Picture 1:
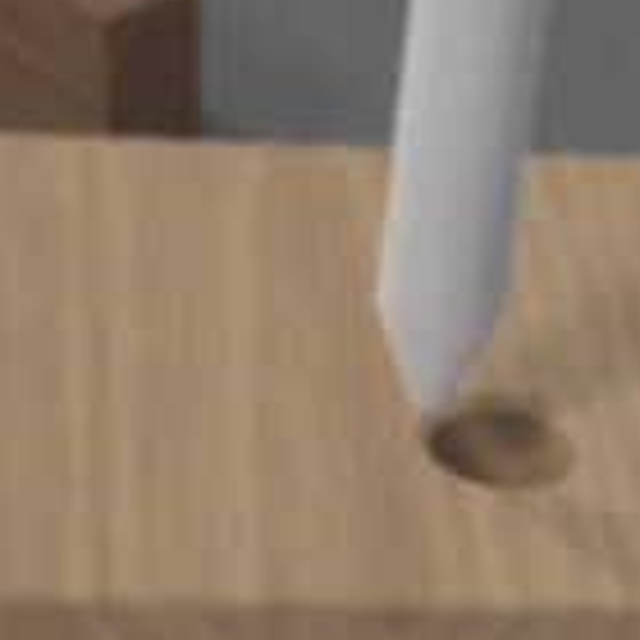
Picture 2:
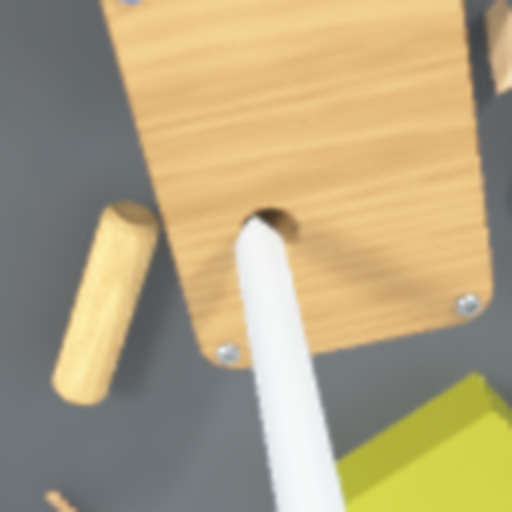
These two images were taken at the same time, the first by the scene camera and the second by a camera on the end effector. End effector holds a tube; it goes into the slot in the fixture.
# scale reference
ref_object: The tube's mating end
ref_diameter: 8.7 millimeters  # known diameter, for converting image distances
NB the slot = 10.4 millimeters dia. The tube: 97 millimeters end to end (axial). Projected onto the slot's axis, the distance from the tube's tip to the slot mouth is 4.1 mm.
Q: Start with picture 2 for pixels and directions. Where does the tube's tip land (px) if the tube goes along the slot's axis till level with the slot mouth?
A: [251, 210]
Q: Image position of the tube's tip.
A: [254, 223]
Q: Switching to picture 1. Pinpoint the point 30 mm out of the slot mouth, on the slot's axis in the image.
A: [556, 54]
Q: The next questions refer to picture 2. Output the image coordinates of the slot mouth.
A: [268, 233]
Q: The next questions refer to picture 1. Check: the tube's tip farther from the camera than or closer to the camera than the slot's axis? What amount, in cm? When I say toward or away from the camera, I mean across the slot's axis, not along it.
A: Closer, 0.3 cm
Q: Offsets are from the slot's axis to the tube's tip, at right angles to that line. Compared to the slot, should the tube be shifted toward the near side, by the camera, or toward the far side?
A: Toward the far side, 3 mm.
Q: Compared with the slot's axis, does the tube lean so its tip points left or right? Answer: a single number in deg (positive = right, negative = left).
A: 0
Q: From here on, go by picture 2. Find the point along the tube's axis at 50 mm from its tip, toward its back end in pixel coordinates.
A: [292, 418]
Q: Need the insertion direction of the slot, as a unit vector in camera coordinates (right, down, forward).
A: [-0.03, -0.49, 0.87]
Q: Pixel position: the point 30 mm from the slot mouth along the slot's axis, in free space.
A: [291, 337]
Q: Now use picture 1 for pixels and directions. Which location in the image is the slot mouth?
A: [504, 438]
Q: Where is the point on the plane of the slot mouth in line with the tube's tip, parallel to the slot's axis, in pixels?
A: [422, 455]
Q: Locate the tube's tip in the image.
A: [428, 404]
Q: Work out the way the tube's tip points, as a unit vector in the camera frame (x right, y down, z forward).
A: [-0.13, 0.92, 0.38]
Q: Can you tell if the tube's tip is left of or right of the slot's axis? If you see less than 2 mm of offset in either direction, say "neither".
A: Left
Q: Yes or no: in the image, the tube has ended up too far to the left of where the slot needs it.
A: Yes
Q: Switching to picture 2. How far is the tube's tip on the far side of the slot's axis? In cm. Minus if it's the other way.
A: -0.6
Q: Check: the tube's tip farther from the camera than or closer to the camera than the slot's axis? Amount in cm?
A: Closer, 0.6 cm
